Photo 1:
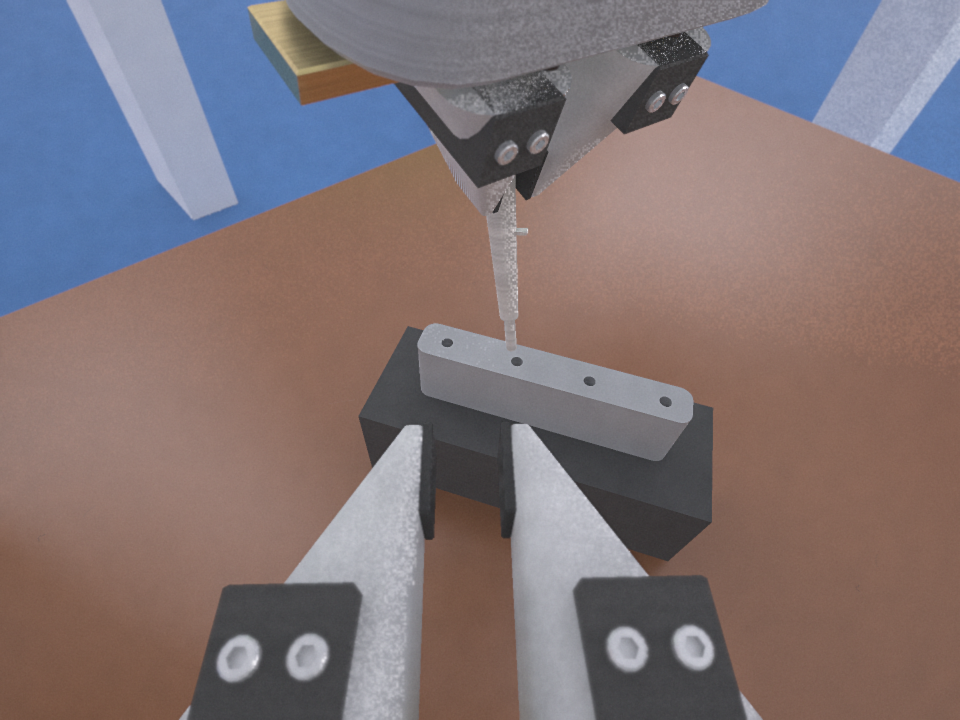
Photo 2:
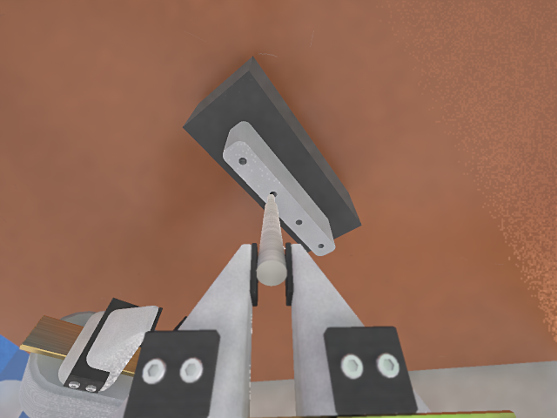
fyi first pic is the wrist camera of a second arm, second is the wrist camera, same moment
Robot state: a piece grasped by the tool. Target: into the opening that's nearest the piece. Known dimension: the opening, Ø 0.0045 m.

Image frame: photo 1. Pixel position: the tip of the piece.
[511, 348]

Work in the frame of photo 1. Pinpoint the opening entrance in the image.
[516, 361]

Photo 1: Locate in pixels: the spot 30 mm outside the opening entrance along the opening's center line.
[526, 306]

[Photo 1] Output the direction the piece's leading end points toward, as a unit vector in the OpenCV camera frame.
[0.10, 0.77, 0.63]

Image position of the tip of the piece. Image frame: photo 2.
[271, 197]

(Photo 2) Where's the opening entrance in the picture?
[273, 194]

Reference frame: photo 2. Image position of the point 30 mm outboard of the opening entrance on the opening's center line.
[273, 227]

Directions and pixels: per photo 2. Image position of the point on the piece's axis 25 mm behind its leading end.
[271, 215]

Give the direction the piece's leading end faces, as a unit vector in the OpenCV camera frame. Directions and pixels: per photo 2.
[-0.03, -0.40, 0.92]

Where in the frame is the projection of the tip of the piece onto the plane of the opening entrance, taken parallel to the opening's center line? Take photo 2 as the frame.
[271, 191]

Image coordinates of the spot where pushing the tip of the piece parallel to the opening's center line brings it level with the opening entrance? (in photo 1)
[509, 358]

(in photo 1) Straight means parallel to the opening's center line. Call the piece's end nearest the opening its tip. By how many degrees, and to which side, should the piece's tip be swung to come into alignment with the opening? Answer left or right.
10 degrees, left

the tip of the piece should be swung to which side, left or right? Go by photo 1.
left

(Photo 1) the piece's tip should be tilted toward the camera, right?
no

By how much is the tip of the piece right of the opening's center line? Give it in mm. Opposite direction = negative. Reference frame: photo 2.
-1.3

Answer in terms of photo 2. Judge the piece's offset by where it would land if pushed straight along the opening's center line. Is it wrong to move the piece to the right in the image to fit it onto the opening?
No
